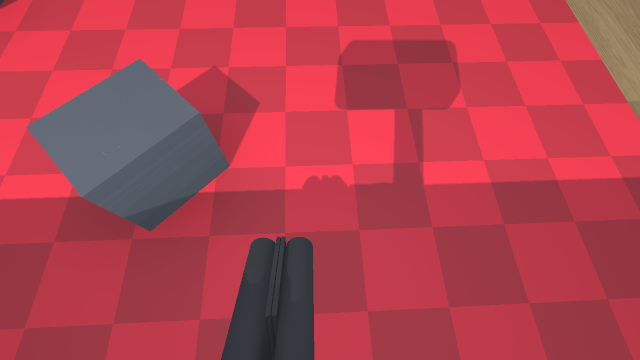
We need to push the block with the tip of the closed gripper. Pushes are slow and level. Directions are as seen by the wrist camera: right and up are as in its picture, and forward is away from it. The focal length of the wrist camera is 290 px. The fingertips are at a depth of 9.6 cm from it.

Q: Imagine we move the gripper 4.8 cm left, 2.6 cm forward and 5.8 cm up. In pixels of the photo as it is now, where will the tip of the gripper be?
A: (175, 108)

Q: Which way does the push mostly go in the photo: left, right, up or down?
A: up

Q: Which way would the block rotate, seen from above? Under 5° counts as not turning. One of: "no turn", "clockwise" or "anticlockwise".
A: anticlockwise
